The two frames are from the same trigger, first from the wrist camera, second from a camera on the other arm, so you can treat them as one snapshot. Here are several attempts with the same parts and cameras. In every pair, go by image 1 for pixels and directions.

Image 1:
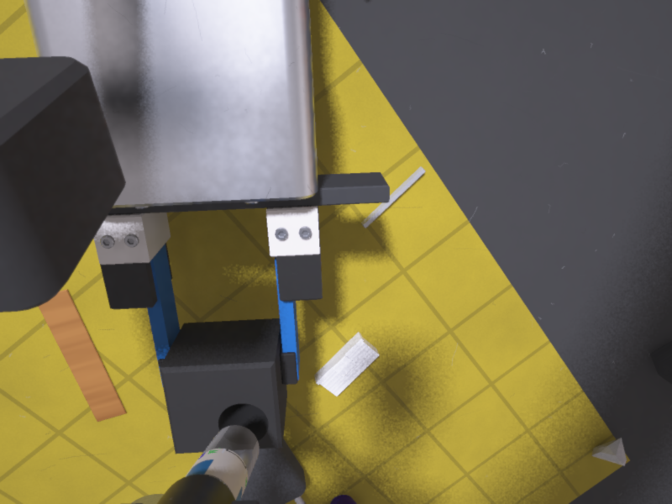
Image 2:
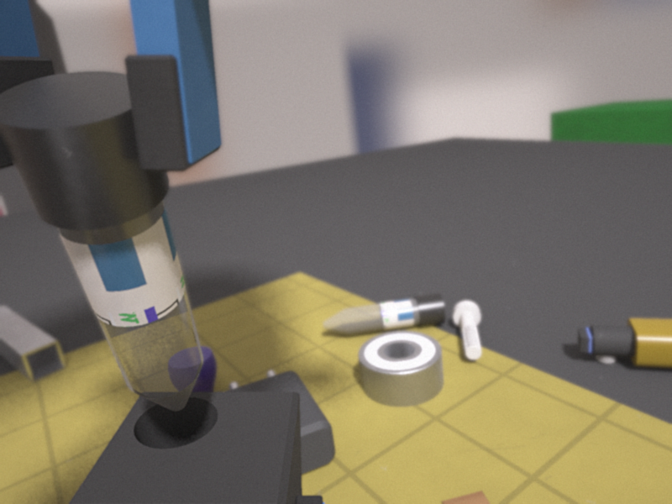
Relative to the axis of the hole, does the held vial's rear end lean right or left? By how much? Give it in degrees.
left, 7°

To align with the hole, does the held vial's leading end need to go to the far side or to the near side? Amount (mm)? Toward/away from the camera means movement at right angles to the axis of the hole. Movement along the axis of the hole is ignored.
near side, 2.0 mm

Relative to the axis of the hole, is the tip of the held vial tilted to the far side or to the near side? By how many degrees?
far side, 21°
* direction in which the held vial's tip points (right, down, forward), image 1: [0.00, 0.05, 1.00]

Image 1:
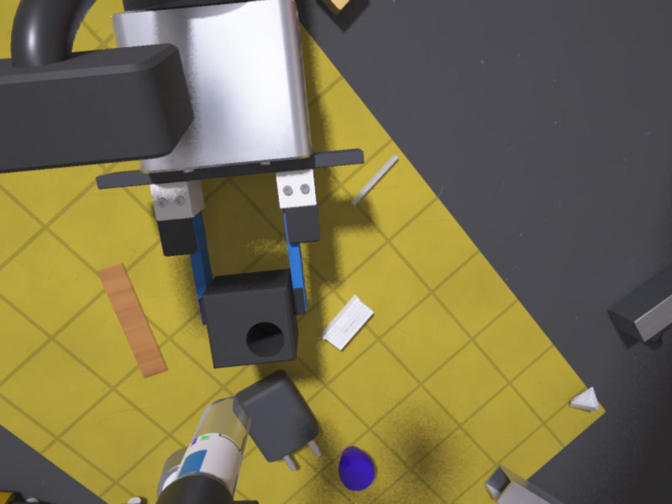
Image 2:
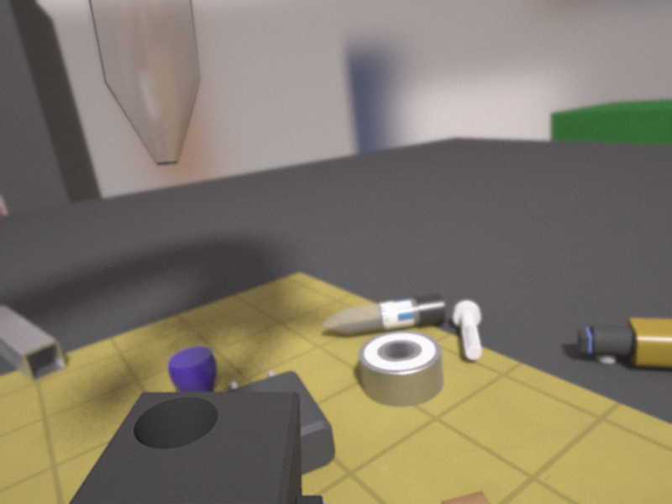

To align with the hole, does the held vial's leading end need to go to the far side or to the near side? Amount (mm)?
far side, 0.5 mm

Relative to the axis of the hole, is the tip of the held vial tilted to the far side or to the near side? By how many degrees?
far side, 4°
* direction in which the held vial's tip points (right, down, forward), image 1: [-0.06, -0.16, 0.99]

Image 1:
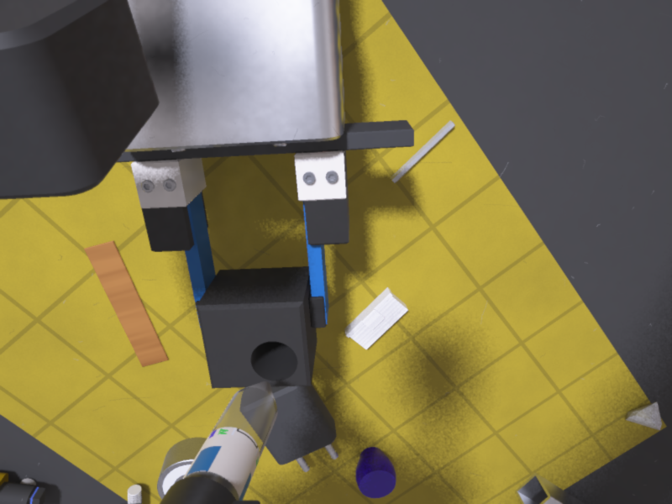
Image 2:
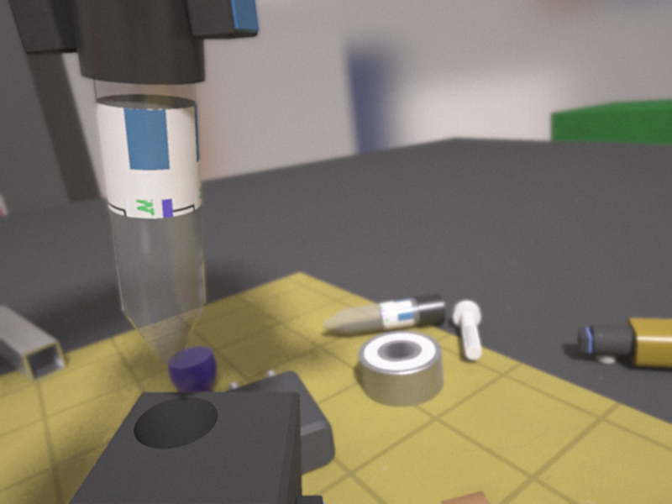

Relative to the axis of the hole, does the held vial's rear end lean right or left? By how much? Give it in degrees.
left, 7°

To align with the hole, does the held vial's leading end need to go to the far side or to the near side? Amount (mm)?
far side, 0.7 mm

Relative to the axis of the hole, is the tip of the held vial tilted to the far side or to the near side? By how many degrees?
far side, 6°
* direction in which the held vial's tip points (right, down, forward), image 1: [0.12, -0.25, 0.96]

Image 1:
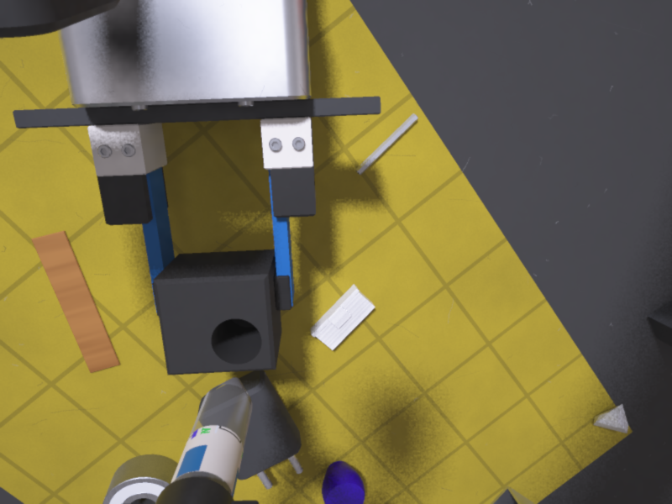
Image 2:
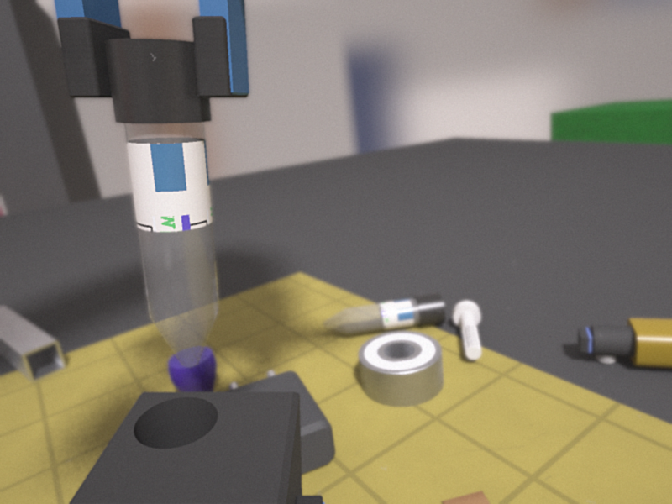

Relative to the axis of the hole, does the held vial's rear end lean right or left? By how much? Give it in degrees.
0°

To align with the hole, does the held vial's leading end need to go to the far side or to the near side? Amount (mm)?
near side, 11.2 mm

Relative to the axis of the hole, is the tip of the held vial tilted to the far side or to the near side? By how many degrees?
0°
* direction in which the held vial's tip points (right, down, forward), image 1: [-0.04, -0.27, 0.96]
